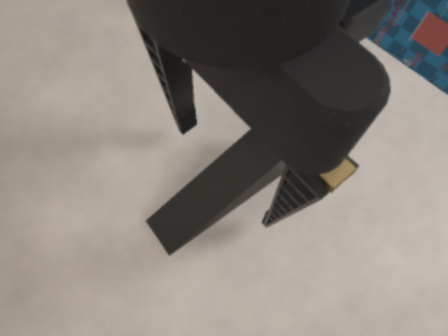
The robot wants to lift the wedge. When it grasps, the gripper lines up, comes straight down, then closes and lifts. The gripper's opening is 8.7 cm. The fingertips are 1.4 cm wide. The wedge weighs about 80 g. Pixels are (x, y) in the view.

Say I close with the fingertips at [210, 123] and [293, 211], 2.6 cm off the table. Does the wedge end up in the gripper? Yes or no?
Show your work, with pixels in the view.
Way in: clear.
The fingers overlap it by 1.3 cm from their tips.
Width at the pads: 3.1 cm
Once gripped, the pads press on it head-on.
Weight: about 80 g
Center of mass: [238, 175], 0.9 cm horizontally from the middle of where it's gripped
The pads can hold that.
Answer: Yes
